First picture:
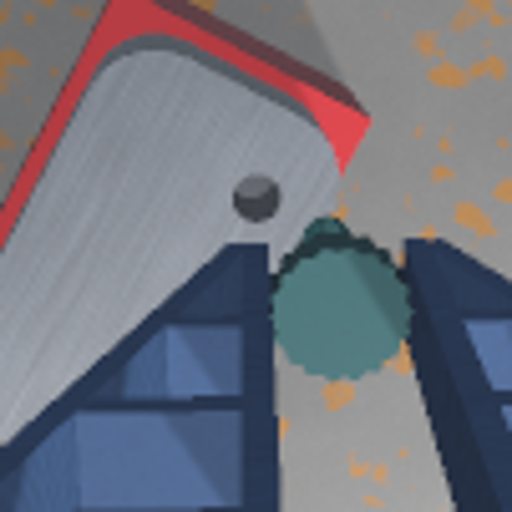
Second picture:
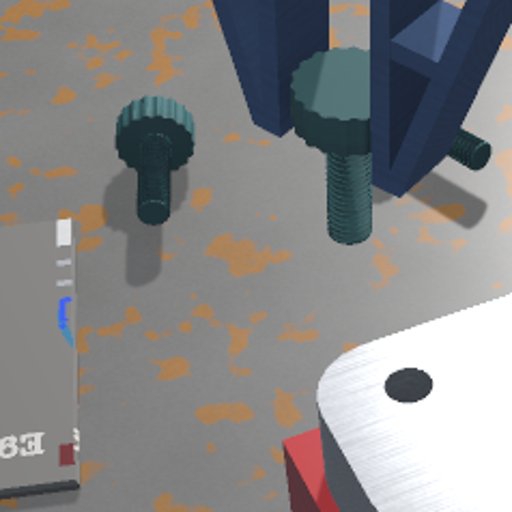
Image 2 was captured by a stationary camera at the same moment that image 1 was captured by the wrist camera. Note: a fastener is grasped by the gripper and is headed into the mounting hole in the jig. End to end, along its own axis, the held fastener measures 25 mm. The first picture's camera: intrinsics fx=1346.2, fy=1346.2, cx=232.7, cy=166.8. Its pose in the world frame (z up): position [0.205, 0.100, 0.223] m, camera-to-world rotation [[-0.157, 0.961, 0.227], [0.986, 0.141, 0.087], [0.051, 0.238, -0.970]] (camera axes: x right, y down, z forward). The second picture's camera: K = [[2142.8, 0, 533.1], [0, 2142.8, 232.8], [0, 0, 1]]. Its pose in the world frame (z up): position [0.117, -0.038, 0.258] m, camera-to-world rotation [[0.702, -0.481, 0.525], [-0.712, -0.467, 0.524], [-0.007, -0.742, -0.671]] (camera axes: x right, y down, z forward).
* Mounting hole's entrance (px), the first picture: [256, 198]
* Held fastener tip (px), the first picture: [326, 239]
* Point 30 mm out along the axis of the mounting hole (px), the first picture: [274, 265]
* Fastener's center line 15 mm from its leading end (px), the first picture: [334, 282]
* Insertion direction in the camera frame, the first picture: [-0.05, -0.24, 0.97]
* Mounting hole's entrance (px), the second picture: [408, 385]
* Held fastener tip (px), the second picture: [349, 230]
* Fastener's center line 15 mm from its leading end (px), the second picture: [349, 143]
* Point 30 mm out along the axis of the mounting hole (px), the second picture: [398, 223]
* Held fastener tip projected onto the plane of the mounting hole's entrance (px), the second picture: [362, 376]
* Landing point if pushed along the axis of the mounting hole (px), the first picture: [303, 181]
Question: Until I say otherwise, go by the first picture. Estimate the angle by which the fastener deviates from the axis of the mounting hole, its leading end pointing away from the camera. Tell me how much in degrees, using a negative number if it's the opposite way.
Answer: 0
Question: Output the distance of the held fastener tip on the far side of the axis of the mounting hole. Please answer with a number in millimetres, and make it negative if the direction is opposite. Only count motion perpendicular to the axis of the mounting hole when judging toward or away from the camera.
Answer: -0.2
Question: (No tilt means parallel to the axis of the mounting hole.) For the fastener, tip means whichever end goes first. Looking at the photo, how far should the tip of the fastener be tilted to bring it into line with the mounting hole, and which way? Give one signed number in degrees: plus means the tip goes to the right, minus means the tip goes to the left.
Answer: -4°
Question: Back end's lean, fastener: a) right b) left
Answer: b
